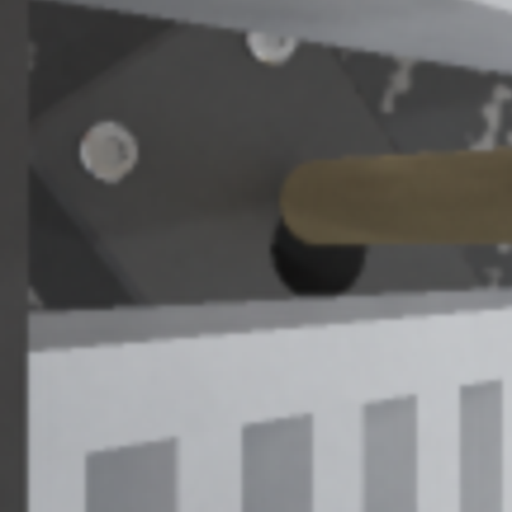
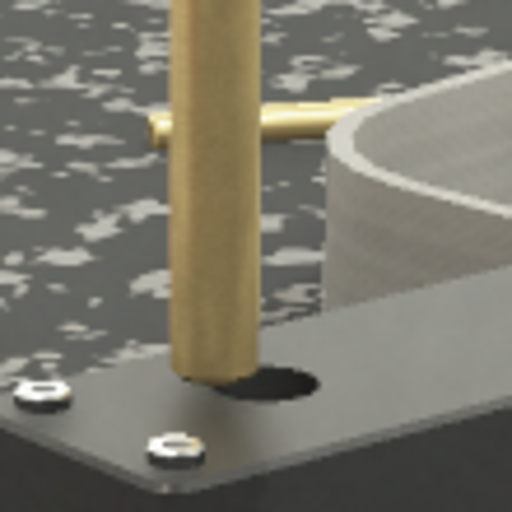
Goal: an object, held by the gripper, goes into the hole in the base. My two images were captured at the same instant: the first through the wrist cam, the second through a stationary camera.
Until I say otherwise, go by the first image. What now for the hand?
Shift the object 5 mm toward the bottom of the picture and 1 mm away from the viewer. Then slide it straight in.
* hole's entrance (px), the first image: [319, 249]
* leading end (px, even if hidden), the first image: [315, 202]
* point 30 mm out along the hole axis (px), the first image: [504, 255]
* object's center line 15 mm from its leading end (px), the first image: [402, 199]
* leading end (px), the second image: [214, 374]
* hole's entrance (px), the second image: [264, 383]
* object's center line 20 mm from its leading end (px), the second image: [215, 159]
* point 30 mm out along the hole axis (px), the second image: [269, 60]
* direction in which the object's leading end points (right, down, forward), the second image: [0.01, 0.93, 0.36]
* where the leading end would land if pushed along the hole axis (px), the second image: [214, 388]
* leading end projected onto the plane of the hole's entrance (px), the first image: [308, 202]
